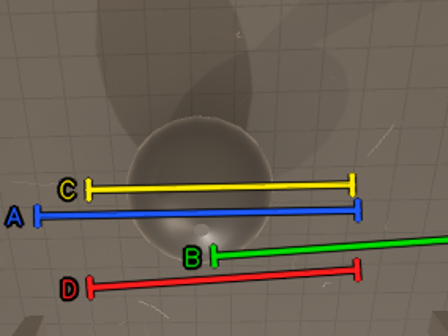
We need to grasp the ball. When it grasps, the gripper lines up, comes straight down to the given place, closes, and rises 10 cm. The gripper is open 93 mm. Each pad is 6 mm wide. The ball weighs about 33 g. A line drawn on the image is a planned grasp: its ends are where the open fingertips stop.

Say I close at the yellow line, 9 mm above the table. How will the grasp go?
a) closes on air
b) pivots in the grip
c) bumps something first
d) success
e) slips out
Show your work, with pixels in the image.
Open fingertips: [88, 189] and [352, 184]
Way in: clear.
The fingers overlap it by 38 mm from their tips.
Width at the pads: 45 mm
Once gripped, the pads press on it about 10° from head-on.
Weight: about 33 g
Center of mass: [199, 188], 8 mm horizontally from the middle of where it's gripped
The pads can hold that.
Answer: d
